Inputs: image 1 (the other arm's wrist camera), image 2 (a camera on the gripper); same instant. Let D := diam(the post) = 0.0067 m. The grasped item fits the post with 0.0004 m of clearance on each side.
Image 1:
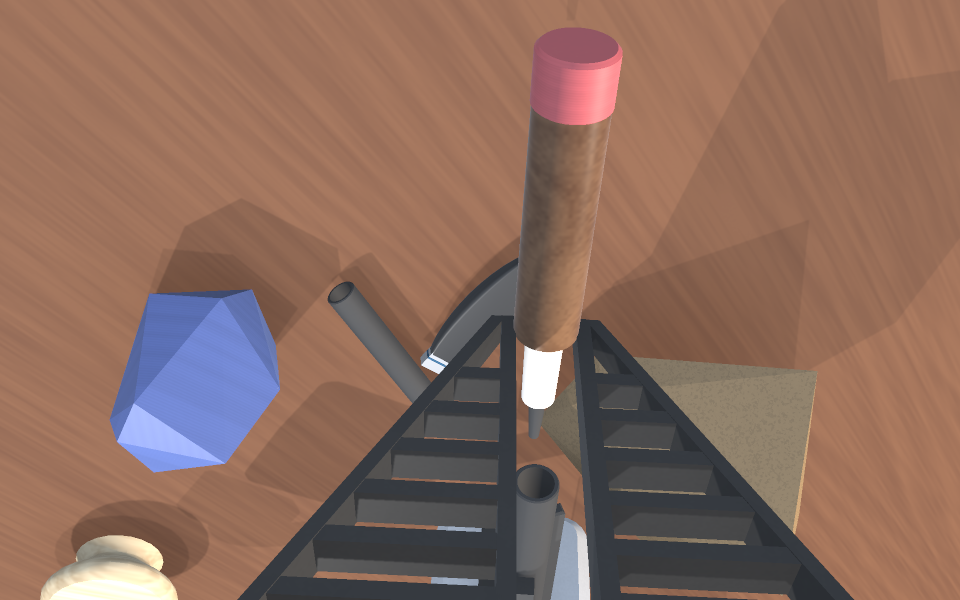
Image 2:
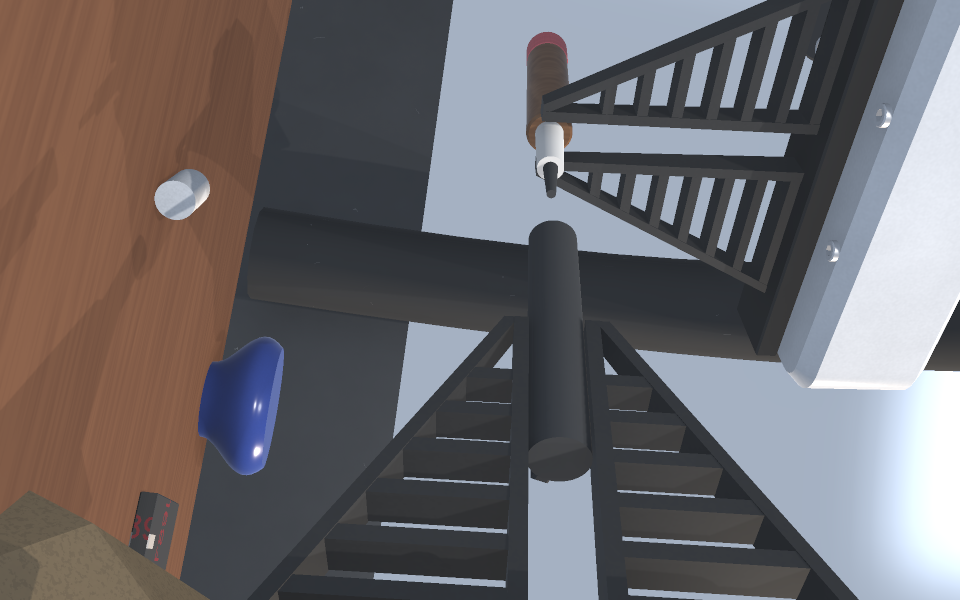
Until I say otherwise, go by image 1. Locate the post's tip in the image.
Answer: (533, 434)

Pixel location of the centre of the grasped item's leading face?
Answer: (536, 482)

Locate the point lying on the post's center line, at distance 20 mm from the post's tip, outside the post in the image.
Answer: (526, 496)

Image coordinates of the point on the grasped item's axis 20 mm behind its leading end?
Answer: (529, 537)

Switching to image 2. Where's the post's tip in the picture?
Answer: (551, 194)

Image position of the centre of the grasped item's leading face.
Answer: (552, 239)

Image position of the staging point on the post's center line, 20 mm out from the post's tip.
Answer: (553, 248)

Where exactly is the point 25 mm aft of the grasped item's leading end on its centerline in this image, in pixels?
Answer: (555, 320)

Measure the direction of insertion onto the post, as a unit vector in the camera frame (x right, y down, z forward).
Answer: [0.05, -0.62, 0.78]

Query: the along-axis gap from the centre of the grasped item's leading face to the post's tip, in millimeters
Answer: 15

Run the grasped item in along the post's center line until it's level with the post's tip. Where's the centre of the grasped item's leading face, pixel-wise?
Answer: (551, 200)

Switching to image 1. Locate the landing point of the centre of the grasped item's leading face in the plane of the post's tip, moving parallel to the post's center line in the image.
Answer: (541, 435)
